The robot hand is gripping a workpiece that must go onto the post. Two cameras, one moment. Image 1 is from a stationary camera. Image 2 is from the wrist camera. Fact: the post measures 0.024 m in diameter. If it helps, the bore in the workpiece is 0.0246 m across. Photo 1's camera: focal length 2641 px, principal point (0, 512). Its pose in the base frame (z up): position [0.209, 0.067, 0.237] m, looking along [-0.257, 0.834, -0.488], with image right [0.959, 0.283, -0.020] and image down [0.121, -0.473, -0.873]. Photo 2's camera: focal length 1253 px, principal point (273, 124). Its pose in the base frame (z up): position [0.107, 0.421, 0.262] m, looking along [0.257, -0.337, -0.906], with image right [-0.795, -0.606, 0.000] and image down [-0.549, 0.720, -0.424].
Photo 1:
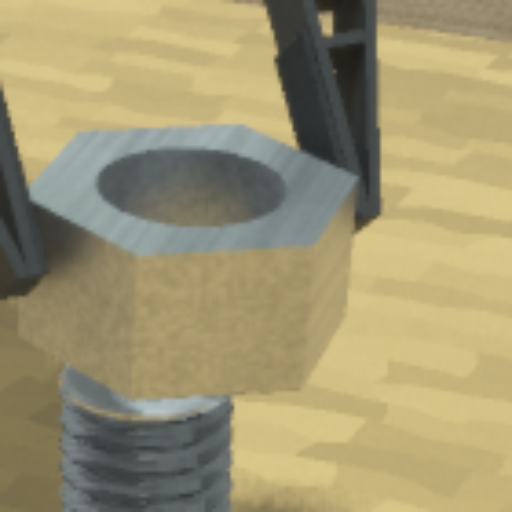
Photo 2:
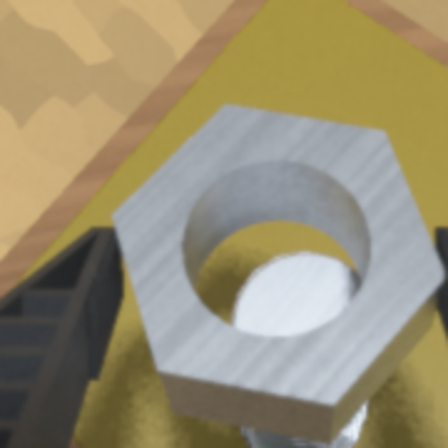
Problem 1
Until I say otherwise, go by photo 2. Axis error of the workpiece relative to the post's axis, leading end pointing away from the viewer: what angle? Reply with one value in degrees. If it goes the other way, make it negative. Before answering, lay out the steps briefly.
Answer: Leading end at (279, 298)
20 mm back along its center line: (276, 246)
If it were straight, that would be at (279, 253)
The difference has a component of 6.6 px away from the viewer
At about 7.28 px/mm, that's 6.6 / 7.28 = 0.9 mm
Its top leans asin(0.9 / 20) = 3° that way, so its leading end points toward the viewer
Answer: -3
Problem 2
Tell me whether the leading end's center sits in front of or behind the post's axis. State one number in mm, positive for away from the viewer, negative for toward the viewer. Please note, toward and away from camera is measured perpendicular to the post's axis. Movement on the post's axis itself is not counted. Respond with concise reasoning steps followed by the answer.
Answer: Photo 2: leading end at (279, 298), post at (308, 324)
Photo 1: leading end at (183, 327), post at (146, 372)
Let g be the gap along the axis, d the offset away from photo 2's camera, and s the offset to the right in photo 2
s ≈ -4.5 mm
In photo 2 it looks 3.2 mm out along the axis: 0.28 g + 0.96 d + 0.04 s = 3.2
In photo 1 it looks 5.9 mm out along the axis: 0.9 g - 0.41 d - 0.16 s = 5.9
Solving: g = 6.5 mm, d = 1.6 mm
Answer: 1.6
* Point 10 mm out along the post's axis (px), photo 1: (147, 304)
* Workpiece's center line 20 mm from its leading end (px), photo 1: (191, 188)
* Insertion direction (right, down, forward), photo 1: [0.02, 0.87, 0.49]
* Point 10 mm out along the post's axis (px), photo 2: (310, 304)
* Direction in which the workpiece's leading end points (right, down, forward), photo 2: [0.02, 0.47, 0.88]
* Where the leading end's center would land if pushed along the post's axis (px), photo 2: (279, 312)
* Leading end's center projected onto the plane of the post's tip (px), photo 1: (182, 372)
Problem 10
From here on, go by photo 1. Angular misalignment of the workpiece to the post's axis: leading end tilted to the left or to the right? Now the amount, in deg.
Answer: Left, 2 degrees
